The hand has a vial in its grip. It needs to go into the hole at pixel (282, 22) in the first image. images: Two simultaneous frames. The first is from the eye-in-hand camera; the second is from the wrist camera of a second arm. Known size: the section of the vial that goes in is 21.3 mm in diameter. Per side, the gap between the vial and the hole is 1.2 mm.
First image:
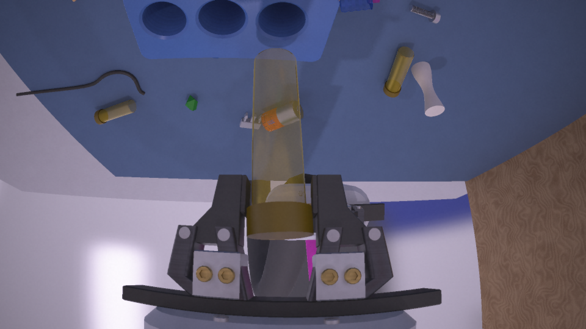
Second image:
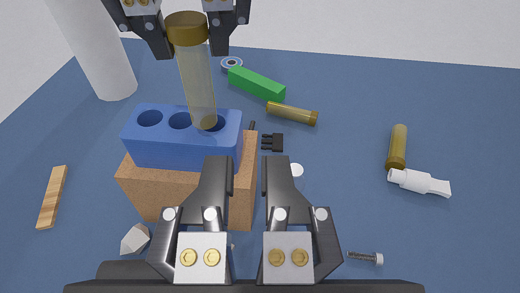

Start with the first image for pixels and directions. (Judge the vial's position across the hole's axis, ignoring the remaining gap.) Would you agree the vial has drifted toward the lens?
No
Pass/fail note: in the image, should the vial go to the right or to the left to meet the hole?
To the right
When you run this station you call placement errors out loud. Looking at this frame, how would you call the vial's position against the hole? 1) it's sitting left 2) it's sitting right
1
